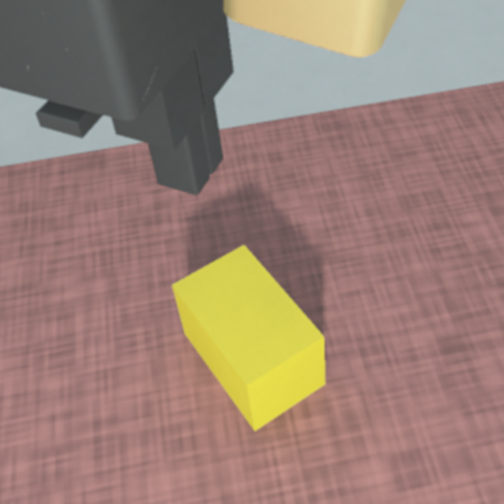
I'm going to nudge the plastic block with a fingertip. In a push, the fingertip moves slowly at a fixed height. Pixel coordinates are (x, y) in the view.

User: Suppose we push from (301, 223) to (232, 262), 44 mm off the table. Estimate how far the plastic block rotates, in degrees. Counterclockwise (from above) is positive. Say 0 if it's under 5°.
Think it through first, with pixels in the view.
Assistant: In the view, it goes mostly left.
The center of mass is at (249, 335). Projected to the push's height, it's at (246, 316).
The push's line passes above the center of mass.
Pushing left, above the center of mass, turns it counterclockwise.
Answer: 21
